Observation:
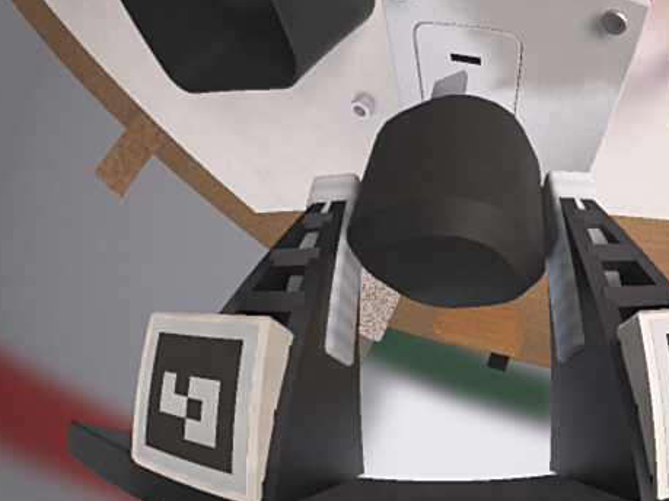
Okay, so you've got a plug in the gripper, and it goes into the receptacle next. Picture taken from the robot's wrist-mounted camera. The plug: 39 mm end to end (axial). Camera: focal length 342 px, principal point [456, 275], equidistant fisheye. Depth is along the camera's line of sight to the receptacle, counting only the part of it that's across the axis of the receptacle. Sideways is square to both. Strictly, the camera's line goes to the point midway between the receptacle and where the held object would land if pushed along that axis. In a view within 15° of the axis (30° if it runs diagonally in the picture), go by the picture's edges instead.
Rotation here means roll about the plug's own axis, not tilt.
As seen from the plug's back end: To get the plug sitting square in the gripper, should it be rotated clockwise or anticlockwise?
Clockwise
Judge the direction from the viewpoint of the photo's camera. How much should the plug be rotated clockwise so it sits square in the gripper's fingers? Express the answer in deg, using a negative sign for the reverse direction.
28
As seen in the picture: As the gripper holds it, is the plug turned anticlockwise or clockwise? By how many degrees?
Anticlockwise, 28 degrees
